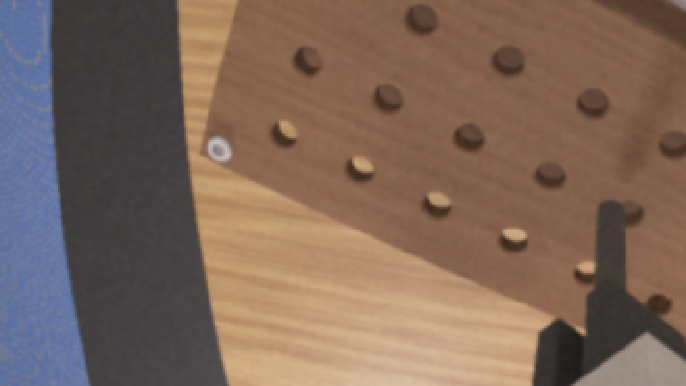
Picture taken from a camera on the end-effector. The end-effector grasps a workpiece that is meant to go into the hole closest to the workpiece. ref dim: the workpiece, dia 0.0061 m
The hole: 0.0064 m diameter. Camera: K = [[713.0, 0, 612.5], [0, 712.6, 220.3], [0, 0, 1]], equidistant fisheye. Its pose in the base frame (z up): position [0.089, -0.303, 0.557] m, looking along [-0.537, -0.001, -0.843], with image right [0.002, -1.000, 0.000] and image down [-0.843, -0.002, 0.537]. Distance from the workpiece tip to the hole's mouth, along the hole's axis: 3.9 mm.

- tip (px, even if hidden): [610, 210]
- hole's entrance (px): [629, 213]
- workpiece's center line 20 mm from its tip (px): [610, 266]
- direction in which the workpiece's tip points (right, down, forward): [0.00, -0.54, 0.84]
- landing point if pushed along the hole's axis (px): [610, 200]
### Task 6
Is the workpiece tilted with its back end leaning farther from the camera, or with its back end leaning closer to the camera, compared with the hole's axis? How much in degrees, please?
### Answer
0 degrees
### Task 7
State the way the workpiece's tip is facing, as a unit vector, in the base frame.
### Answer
[0.00, 0.00, -1.00]
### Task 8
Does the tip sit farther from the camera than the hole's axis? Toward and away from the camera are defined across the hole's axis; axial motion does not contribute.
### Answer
no
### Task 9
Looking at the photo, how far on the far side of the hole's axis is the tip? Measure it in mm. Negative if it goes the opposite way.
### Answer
-3
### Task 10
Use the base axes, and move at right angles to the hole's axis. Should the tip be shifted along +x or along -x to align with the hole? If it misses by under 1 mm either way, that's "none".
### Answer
-x
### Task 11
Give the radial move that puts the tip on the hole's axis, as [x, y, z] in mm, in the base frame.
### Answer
[-3.2, -4.0, 0.0]
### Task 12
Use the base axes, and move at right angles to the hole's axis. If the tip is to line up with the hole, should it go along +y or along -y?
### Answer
-y
